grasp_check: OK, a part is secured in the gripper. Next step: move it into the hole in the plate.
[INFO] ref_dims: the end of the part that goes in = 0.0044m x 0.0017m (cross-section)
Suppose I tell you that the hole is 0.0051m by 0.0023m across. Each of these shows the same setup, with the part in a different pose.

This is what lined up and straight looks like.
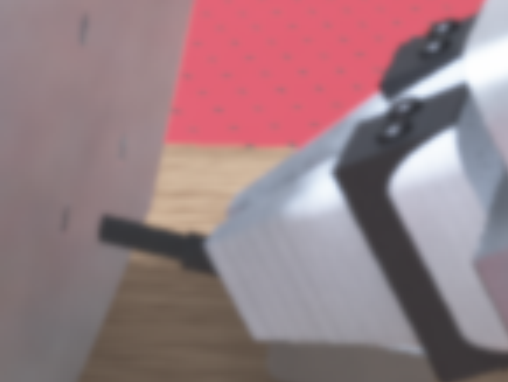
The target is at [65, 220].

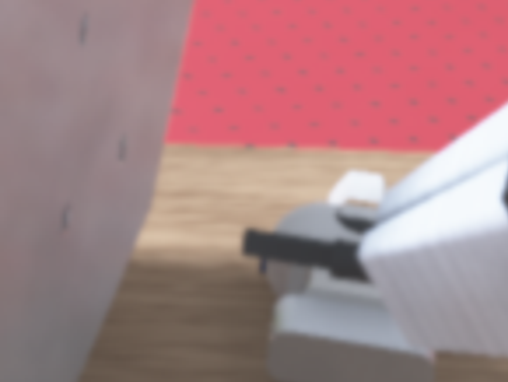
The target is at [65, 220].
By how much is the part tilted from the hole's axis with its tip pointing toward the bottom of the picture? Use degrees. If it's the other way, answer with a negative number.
4
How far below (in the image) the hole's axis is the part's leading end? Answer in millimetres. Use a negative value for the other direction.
-2.9
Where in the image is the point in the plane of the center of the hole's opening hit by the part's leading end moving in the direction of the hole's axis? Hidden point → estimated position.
[75, 202]
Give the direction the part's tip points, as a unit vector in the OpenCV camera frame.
[-0.93, -0.13, 0.33]

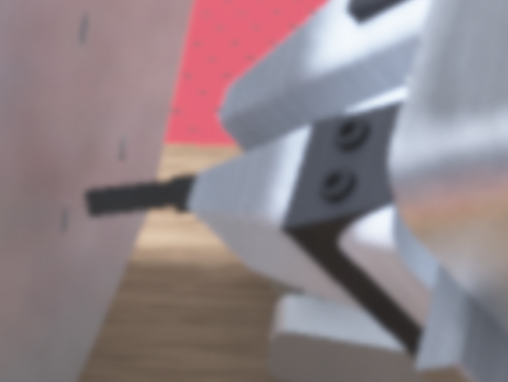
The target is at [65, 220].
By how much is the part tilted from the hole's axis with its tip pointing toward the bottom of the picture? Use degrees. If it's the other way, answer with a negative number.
20
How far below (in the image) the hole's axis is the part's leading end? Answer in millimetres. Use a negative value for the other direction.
-3.0
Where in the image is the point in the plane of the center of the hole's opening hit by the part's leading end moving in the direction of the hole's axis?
[67, 200]
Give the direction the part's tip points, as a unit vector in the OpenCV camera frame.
[-0.96, 0.13, 0.25]

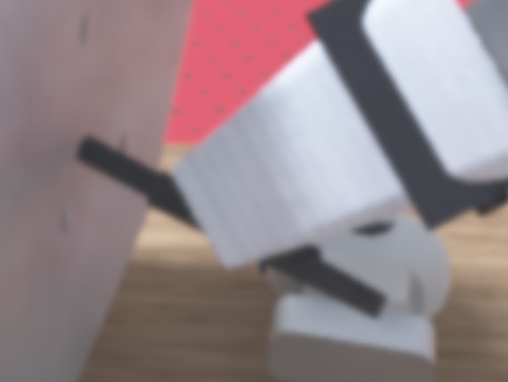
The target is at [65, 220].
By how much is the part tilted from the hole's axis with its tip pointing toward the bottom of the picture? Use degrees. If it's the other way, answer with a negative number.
-14
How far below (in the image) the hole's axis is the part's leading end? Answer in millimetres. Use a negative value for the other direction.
-10.8
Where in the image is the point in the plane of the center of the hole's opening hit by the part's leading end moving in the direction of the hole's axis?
[76, 147]
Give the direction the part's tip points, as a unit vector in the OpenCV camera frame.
[-0.80, -0.42, 0.44]

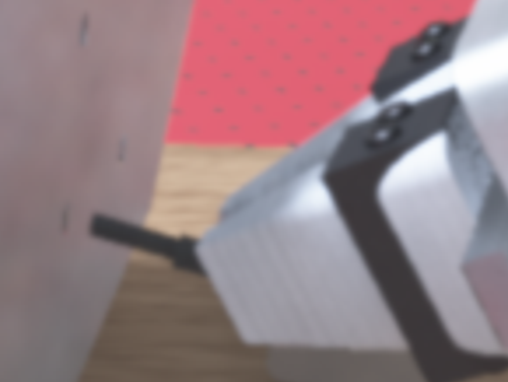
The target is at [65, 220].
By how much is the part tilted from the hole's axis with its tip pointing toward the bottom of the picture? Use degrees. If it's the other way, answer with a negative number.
-3
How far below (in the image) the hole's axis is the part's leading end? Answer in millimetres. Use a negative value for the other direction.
-0.3
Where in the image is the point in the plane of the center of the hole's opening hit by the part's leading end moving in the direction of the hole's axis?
[62, 217]
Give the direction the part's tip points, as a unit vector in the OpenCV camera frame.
[-0.93, -0.26, 0.25]

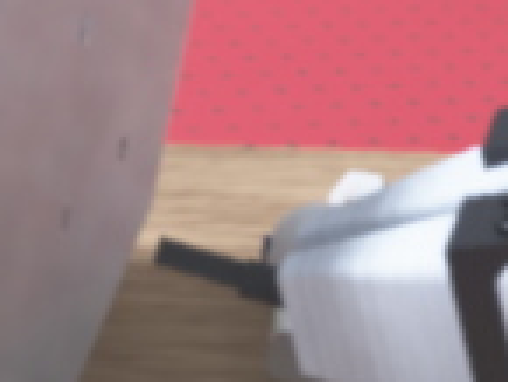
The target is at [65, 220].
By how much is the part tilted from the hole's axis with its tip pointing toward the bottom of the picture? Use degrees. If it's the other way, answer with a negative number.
-3
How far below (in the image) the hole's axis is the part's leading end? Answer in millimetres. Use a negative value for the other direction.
1.1
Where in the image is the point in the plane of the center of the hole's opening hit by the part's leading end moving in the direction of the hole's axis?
[64, 227]
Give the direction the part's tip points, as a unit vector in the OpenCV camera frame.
[-0.94, -0.27, 0.20]

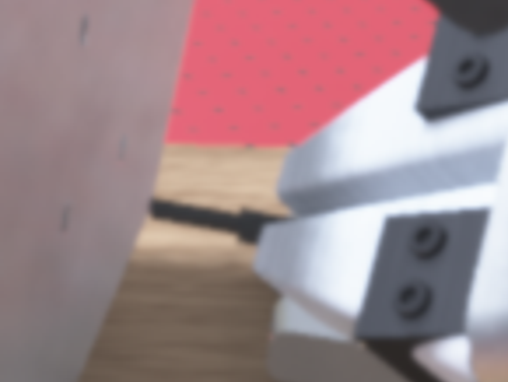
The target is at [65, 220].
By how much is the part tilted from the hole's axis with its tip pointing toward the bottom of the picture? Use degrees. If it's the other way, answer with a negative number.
3
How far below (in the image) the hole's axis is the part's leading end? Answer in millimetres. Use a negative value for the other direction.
-4.5
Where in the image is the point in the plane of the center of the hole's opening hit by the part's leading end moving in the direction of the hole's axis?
[68, 189]
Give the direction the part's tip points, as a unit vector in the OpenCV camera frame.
[-0.94, -0.15, 0.31]

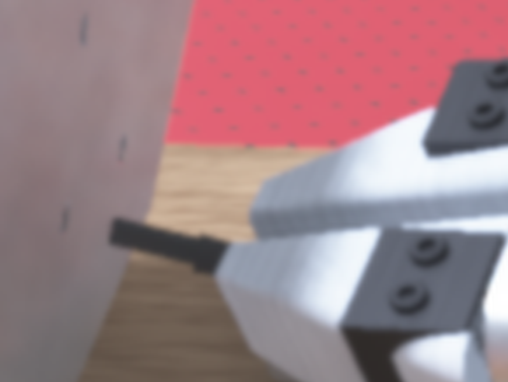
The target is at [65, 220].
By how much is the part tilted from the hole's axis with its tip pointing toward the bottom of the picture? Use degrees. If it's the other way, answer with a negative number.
0
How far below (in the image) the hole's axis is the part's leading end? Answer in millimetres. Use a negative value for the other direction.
0.0
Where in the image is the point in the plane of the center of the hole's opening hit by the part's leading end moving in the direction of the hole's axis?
[64, 220]
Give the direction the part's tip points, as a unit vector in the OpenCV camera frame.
[-0.92, -0.19, 0.34]
